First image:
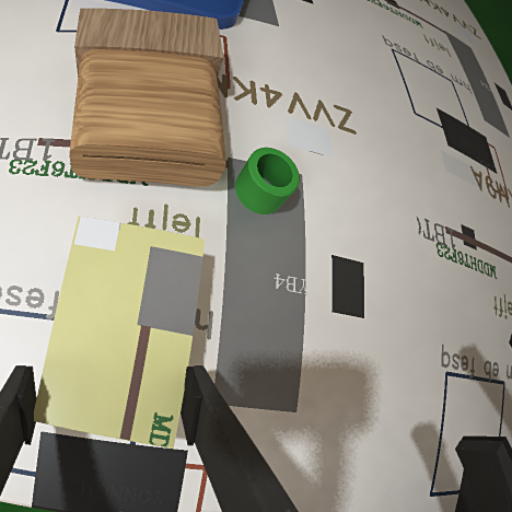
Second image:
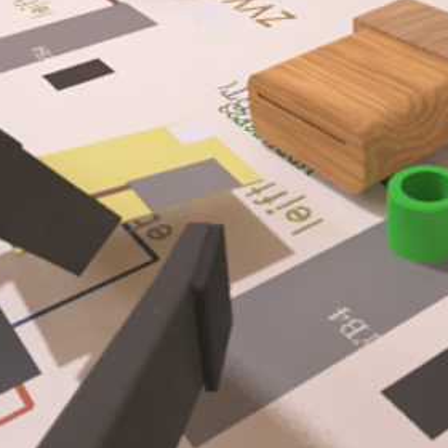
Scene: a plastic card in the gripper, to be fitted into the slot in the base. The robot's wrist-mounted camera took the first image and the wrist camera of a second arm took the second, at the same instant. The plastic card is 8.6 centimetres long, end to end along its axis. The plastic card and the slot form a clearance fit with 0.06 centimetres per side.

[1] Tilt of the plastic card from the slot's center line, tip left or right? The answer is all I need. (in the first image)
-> Right
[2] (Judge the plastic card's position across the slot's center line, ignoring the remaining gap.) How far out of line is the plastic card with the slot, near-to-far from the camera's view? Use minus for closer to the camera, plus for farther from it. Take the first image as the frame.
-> -1.2 mm
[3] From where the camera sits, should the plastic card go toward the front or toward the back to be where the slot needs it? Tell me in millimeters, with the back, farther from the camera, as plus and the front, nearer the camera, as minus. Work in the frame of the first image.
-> +1.2 mm
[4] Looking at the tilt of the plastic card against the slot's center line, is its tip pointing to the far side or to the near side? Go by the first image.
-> Far side
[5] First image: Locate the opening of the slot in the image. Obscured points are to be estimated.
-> [144, 159]
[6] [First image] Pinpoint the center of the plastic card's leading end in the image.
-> [141, 226]
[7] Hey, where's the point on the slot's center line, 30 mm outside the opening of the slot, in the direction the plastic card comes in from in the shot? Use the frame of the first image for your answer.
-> [143, 218]
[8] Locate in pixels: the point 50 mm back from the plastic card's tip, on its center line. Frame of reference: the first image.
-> [120, 342]
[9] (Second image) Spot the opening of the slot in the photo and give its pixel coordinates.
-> [298, 118]
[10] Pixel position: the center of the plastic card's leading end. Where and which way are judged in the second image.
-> [227, 147]
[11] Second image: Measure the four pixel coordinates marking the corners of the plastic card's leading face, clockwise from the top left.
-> [196, 119], [262, 176], [262, 179], [196, 121]
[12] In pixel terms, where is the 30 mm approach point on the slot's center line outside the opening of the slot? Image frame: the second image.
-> [237, 146]
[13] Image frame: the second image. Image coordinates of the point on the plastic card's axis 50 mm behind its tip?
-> [98, 182]
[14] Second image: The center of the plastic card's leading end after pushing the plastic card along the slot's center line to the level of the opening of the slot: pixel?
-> [297, 115]
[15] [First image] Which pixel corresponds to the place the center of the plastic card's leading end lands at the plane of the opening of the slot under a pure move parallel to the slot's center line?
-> [143, 158]
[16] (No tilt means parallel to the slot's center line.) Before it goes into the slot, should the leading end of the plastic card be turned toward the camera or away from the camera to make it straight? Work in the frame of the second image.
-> away
